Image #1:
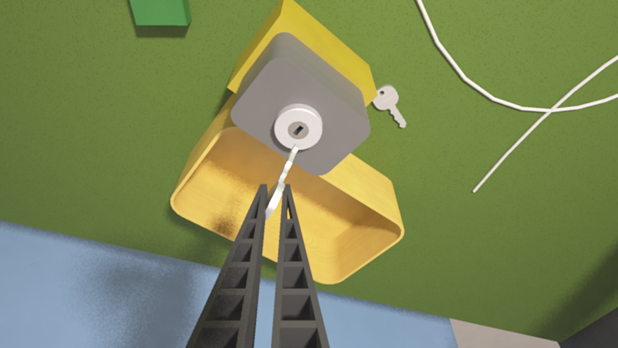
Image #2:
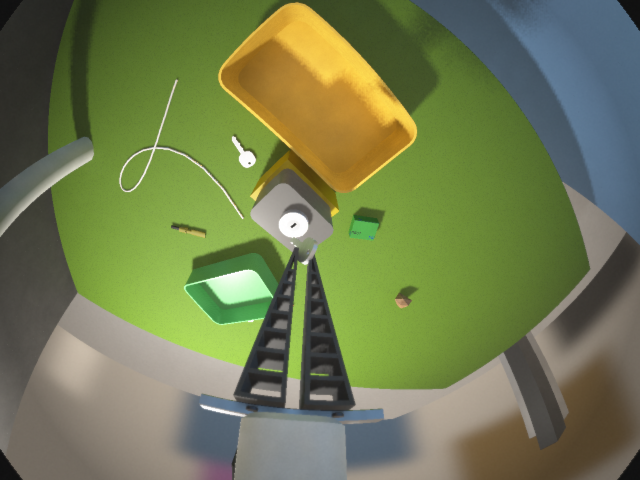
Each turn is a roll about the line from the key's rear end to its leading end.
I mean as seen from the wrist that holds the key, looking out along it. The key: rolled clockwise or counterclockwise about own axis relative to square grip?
clockwise

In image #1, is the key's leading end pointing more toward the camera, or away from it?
away

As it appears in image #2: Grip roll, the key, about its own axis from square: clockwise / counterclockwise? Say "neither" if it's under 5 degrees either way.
clockwise

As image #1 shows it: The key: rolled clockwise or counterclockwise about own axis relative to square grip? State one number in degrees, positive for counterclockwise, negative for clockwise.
-23
